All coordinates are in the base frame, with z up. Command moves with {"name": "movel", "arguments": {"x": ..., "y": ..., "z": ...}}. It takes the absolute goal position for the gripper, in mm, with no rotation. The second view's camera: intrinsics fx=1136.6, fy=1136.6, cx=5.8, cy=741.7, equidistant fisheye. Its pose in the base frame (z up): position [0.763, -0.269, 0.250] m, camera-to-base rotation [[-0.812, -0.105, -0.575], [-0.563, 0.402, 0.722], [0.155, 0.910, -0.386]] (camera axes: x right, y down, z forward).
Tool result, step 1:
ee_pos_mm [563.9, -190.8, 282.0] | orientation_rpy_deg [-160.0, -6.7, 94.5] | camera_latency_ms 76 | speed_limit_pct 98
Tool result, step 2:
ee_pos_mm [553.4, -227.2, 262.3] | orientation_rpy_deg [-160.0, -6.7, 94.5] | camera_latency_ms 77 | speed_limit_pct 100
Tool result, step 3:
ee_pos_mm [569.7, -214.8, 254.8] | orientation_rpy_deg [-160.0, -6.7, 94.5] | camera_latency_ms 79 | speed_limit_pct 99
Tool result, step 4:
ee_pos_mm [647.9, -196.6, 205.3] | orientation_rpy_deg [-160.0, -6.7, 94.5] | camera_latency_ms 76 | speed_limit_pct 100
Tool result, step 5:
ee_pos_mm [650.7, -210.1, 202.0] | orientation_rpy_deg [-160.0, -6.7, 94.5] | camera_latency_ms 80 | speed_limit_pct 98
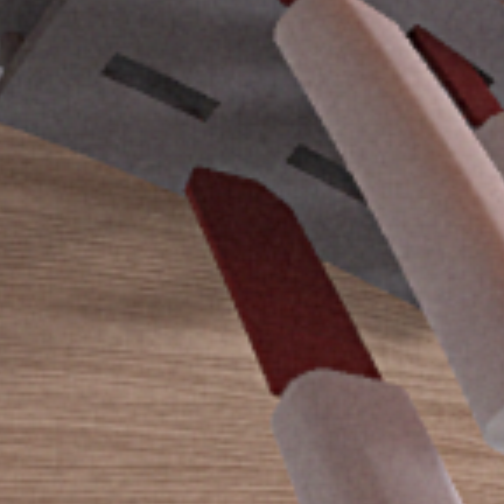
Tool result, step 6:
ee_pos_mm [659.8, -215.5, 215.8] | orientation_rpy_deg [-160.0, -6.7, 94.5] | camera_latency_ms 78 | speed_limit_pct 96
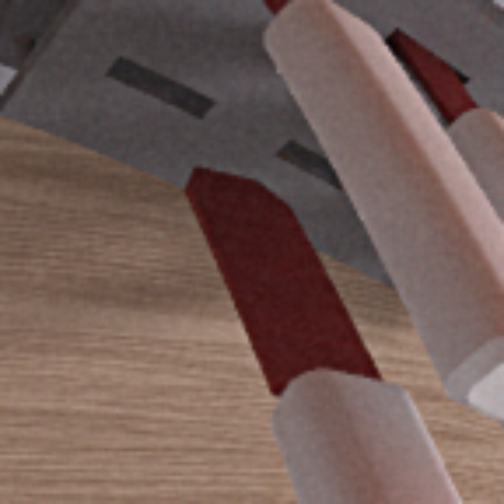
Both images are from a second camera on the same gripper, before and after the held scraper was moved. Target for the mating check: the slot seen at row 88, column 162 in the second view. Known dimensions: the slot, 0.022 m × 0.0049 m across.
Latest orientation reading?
[-160.0, -6.7, 94.5]
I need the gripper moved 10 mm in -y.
{"name": "movel", "arguments": {"x": 659.8, "y": -225.5, "z": 215.8}}
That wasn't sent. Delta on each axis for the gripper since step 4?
[11.9, -18.9, 10.5]
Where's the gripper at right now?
[659.8, -215.5, 215.8]
